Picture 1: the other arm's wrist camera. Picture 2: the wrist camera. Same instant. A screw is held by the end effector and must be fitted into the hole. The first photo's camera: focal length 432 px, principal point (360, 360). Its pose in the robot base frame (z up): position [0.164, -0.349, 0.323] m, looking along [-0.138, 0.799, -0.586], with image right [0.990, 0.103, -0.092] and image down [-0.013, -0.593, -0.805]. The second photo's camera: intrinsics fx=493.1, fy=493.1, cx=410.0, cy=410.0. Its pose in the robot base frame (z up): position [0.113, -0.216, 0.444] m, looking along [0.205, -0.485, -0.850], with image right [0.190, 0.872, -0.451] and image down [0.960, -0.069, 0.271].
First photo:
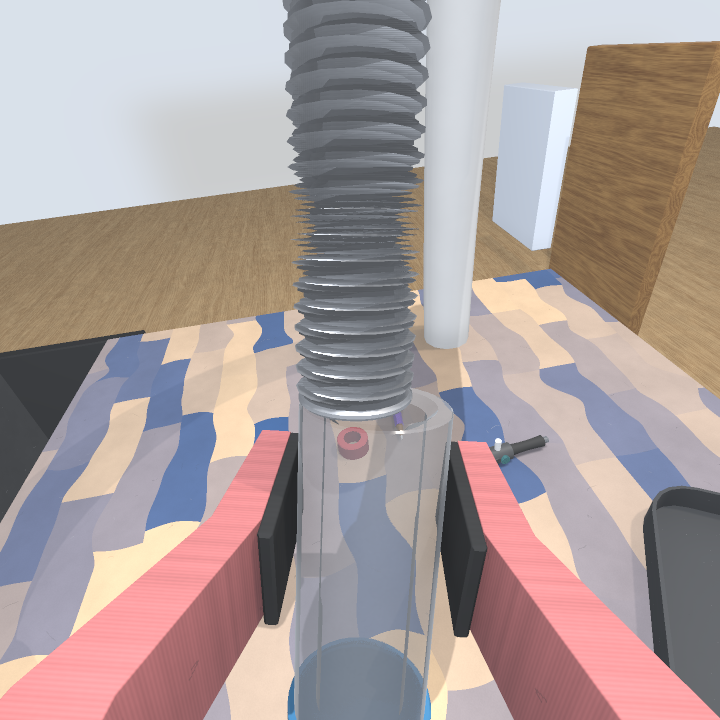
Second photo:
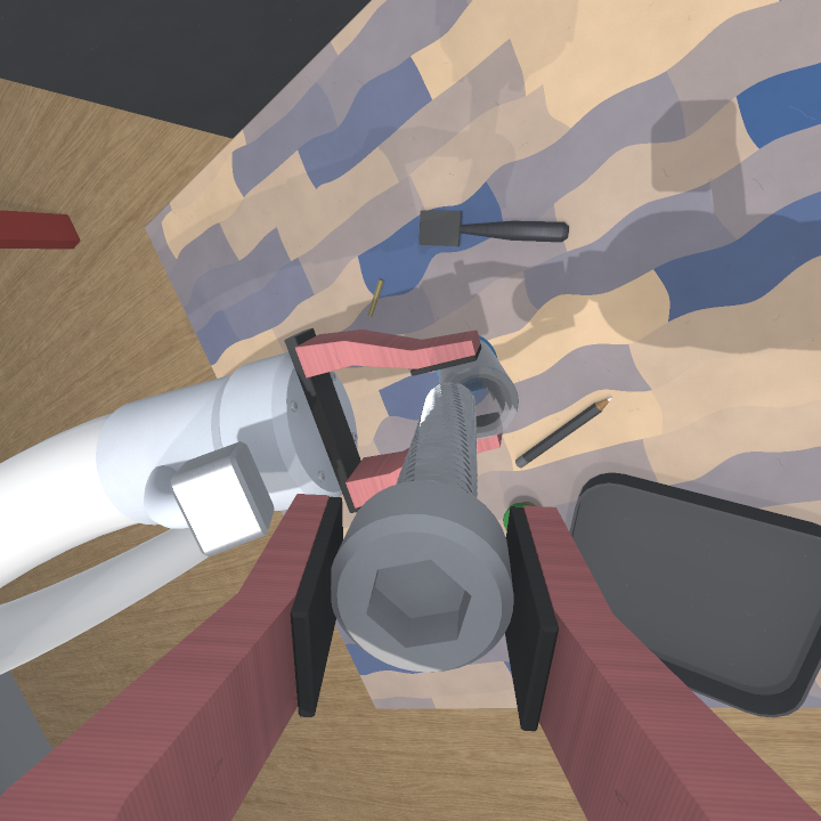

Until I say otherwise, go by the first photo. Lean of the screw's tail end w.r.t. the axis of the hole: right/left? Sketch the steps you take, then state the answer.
Tip at (355, 398)
50 mm back along its center line: (356, 60)
If it were straight, that would be at (370, 72)
The difference has a component of 12.5 px left
At about 7.05 px/mm, that's 12.5 / 7.05 = 1.8 mm
Its tail end leans asin(1.8 / 50) = 2° that way, so its tip points right
So: Left
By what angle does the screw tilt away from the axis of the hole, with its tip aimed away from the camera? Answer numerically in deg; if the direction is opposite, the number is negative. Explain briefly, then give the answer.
Tip at (355, 398)
50 mm back along its center line: (356, 60)
If it were straight, that would be at (370, 72)
The difference has a component of 13.0 px towards the camera
At about 3.17 px/mm, that's 13.0 / 3.17 = 4.1 mm
Its tail end leans asin(4.1 / 50) = 5° that way, so its tip points away from the camera
So: 5
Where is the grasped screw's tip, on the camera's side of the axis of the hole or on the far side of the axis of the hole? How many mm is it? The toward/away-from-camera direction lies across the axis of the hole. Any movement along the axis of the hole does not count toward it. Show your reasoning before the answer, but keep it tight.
The first photo: tip at (355, 398), hole at (376, 402)
The second photo: tip at (450, 405), hole at (479, 404)
Let g be the gap along the axis, d the offset away from the first photo's camera, and s the offset to the right in the first photo
s ≈ -3.9 mm
In the first photo it looks 0.5 mm out along the axis: 0.95 g + 0.31 d + 0.01 s = 0.5
In the second photo it looks -10.8 mm across the axis (right is positive): 1.0 d - 0.06 s = -10.8
Solving: g = 4.2 mm, d = -11.0 mm
So: Camera's side, 11.0 mm
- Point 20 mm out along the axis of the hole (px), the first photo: (381, 301)
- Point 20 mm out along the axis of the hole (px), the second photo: (485, 420)
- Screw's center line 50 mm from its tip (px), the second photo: (442, 454)
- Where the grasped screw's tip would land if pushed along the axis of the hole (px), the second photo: (450, 402)
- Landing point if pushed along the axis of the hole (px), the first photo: (354, 421)
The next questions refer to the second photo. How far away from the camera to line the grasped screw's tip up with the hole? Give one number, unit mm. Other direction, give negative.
3.5
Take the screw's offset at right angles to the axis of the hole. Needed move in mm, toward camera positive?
-3.5 mm
